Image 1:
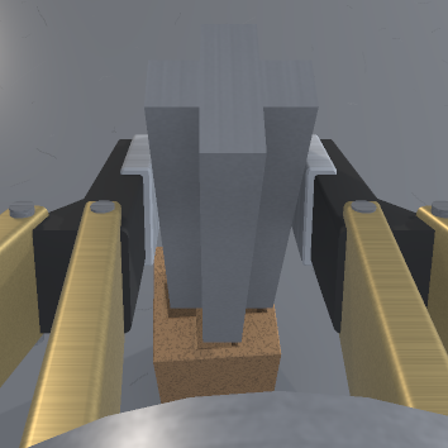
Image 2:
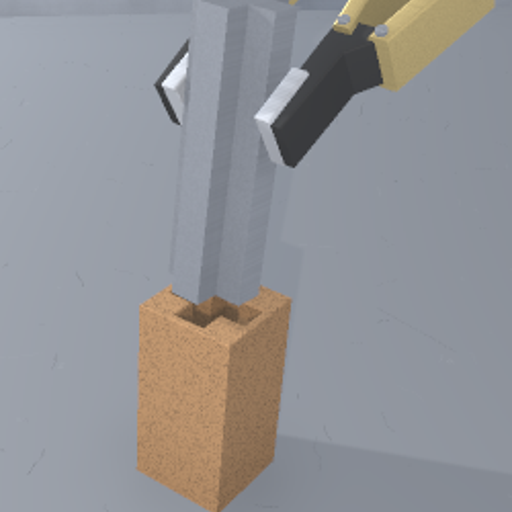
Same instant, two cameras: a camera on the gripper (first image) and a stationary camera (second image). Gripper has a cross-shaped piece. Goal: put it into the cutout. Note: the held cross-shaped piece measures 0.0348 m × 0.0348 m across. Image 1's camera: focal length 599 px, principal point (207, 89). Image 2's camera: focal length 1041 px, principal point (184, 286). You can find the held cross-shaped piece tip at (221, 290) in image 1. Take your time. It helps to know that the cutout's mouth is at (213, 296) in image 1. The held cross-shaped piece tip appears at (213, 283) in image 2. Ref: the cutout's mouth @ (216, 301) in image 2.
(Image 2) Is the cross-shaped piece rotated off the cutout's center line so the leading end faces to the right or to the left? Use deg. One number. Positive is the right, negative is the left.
-2
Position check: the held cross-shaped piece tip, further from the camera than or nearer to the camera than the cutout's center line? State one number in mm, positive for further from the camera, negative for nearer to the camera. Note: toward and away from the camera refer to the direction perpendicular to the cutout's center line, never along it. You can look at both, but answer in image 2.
2
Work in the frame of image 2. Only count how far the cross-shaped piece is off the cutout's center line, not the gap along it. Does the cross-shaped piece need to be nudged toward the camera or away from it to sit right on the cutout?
Toward it
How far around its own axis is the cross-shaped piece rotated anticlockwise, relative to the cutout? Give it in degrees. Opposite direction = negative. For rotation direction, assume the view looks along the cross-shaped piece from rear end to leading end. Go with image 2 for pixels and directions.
-3
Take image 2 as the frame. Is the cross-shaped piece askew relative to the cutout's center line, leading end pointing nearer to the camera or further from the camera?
nearer
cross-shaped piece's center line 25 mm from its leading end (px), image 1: (222, 259)
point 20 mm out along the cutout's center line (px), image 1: (213, 268)
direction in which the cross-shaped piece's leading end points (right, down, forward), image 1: [0.00, 0.64, 0.77]
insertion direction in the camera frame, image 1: [0.01, 0.71, 0.71]
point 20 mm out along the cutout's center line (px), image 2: (219, 257)
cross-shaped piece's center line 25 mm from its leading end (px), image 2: (219, 225)
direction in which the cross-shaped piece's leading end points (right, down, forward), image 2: [-0.09, 0.87, 0.48]
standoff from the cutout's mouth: 6 mm
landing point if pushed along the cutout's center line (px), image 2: (212, 297)
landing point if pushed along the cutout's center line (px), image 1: (221, 298)
